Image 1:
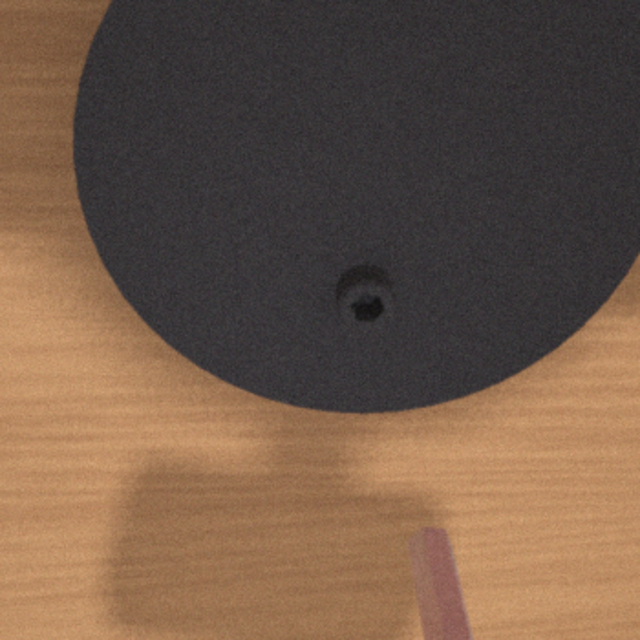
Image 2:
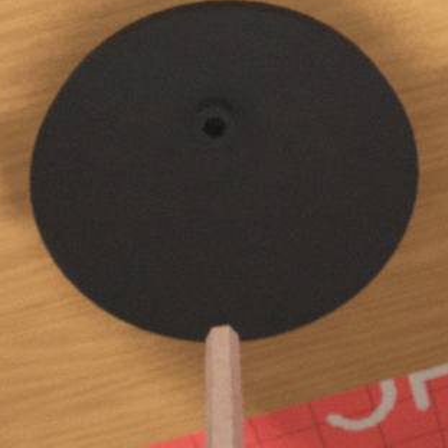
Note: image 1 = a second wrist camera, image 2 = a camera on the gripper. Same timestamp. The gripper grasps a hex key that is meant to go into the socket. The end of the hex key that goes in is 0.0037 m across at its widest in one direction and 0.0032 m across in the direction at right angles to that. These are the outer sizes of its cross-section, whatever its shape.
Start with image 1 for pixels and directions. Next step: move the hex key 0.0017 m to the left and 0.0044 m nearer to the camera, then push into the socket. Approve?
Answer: No. That move goes the wrong way. Move the hex key 0.0017 m to the left and 0.0044 m further from the camera. Then push it straight in.
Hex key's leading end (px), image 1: [429, 540]
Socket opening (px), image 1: [367, 308]
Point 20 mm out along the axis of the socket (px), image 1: [384, 405]
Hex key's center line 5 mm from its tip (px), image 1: [439, 591]
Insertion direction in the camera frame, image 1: [-0.11, -0.40, 0.91]
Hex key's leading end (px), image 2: [222, 336]
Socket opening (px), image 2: [214, 127]
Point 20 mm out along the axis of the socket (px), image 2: [215, 188]
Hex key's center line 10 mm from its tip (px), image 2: [223, 411]
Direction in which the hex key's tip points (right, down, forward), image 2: [-0.11, -0.40, 0.91]
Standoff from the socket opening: 0.0440 m
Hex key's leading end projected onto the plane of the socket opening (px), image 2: [218, 151]
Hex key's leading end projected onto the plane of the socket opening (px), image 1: [375, 275]
